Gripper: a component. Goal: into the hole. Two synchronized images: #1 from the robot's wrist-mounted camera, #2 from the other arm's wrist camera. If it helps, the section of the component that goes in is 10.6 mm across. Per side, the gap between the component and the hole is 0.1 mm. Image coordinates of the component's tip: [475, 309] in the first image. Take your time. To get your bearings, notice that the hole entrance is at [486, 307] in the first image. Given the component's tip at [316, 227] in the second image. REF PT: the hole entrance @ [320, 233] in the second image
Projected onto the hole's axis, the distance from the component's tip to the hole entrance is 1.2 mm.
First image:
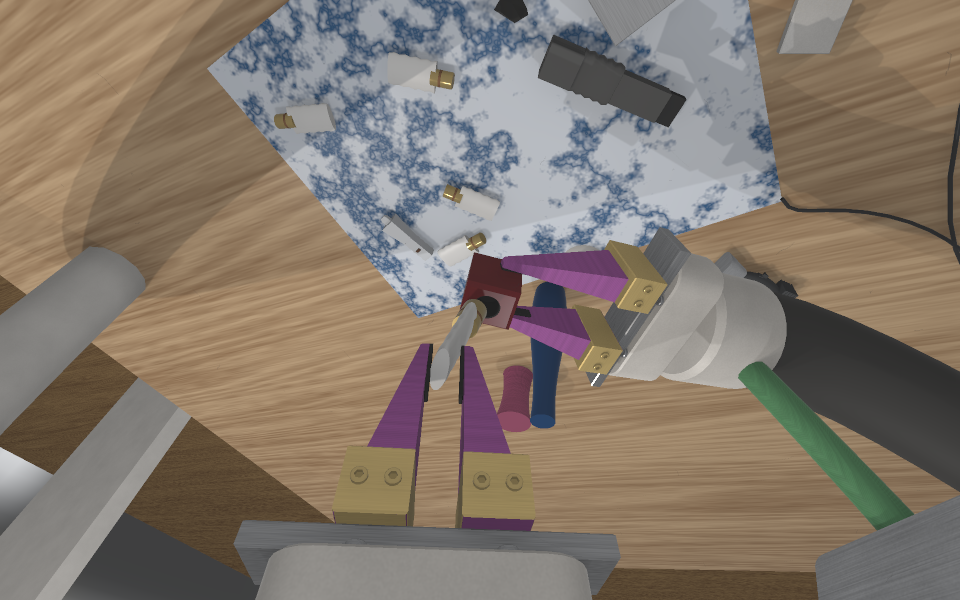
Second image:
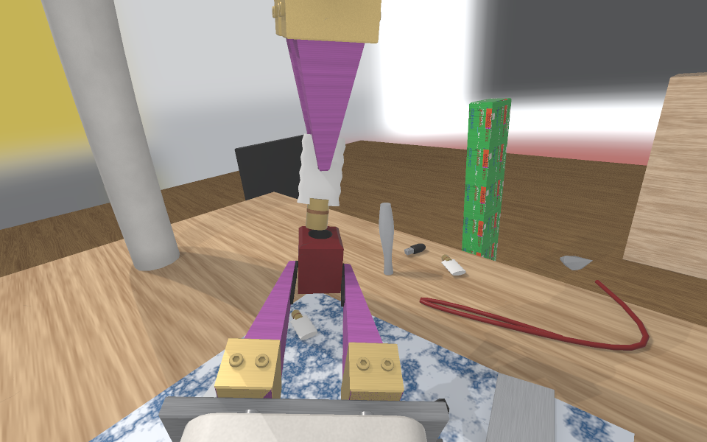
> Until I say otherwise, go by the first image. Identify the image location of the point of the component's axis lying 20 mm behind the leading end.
[460, 333]
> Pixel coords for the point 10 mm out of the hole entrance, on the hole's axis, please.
[484, 321]
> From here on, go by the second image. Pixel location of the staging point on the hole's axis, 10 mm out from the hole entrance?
[321, 214]
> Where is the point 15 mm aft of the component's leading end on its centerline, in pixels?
[319, 197]
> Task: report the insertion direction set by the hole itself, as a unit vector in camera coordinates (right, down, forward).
[-0.08, 0.92, 0.39]
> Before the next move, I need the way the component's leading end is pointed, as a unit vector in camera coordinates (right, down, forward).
[-0.11, 0.98, 0.19]
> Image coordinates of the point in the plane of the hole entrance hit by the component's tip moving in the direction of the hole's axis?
[316, 229]
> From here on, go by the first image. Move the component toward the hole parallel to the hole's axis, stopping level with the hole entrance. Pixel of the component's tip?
[475, 308]
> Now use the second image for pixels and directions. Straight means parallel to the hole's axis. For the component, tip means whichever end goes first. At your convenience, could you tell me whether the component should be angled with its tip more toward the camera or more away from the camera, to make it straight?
Away
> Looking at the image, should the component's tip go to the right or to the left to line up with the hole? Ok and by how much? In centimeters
0.21 cm right
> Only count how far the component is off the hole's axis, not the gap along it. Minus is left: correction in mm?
2.1 mm
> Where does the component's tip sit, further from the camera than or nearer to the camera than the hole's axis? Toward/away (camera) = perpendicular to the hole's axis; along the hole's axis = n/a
Further
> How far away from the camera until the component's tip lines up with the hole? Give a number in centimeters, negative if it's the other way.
-0.44
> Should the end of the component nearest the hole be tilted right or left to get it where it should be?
right
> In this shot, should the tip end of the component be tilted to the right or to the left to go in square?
It should be tilted to the right.
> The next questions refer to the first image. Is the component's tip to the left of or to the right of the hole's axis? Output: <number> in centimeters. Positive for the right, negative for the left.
-0.46
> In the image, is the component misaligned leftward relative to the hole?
Yes
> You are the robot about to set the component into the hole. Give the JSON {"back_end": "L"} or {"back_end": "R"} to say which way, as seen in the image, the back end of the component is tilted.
{"back_end": "L"}
